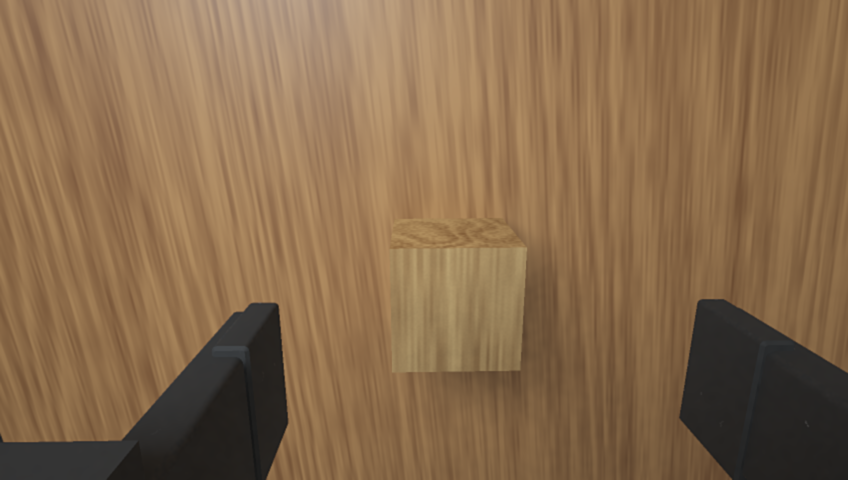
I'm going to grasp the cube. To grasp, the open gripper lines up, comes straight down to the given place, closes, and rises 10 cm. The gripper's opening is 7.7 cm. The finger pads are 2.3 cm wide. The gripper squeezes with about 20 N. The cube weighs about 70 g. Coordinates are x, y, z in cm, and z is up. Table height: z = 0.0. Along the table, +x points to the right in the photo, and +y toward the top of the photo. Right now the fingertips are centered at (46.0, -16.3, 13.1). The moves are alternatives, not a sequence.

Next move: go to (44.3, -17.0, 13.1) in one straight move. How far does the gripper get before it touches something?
All the way

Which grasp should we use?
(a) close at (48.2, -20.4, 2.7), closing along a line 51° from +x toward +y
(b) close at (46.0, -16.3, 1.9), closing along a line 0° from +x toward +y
(b)

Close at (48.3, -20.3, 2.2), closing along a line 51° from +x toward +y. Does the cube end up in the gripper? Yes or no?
No

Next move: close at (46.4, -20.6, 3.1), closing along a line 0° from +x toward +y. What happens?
It's held firmly, and lifts cleanly.

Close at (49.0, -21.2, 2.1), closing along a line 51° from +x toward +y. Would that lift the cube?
No.

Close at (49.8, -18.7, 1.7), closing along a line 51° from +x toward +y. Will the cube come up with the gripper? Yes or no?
No

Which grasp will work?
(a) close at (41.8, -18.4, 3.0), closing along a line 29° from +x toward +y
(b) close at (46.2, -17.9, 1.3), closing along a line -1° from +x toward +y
(b)

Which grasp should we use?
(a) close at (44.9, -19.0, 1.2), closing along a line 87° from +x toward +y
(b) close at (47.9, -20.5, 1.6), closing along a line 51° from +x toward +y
(a)
